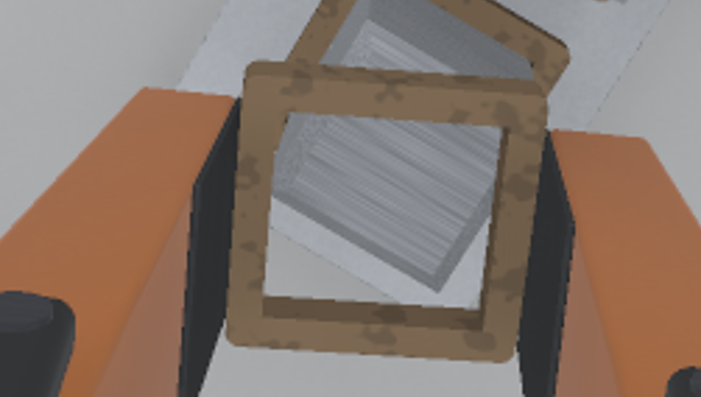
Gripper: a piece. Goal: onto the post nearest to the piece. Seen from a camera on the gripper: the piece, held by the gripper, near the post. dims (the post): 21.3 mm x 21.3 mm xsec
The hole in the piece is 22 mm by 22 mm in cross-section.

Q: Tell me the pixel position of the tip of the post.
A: (403, 164)
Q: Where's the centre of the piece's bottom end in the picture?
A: (381, 204)
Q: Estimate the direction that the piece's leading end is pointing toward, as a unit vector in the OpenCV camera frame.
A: [-0.03, -0.30, 0.95]
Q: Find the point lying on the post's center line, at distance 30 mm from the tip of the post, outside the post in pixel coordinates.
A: (396, 277)
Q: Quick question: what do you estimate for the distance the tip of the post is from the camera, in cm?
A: 14.9 cm
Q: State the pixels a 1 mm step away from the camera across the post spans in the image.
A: 9.5
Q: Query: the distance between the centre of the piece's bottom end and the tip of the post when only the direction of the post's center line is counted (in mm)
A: 3.2 mm
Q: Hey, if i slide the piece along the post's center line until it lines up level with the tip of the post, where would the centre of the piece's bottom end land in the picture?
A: (382, 194)
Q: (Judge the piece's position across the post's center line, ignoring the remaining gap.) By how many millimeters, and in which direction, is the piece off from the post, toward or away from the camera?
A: 3.3 mm away from the camera
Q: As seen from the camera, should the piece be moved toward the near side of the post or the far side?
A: near
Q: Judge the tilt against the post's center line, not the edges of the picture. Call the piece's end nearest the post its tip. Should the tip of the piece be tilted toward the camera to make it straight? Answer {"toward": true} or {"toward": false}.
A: {"toward": false}
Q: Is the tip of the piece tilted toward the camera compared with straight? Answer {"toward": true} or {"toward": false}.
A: {"toward": true}
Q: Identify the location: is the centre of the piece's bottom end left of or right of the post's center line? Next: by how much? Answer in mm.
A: Left, 1.9 mm
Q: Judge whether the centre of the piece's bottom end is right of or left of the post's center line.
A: Left
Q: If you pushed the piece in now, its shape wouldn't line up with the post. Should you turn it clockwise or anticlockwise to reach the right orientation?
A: Turn it clockwise.
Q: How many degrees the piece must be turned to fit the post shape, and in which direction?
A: 25.4° clockwise
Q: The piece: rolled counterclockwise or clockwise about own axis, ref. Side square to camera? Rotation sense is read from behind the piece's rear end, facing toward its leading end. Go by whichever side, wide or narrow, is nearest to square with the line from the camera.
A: Clockwise
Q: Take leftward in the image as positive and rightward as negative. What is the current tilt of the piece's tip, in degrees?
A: 5.2°
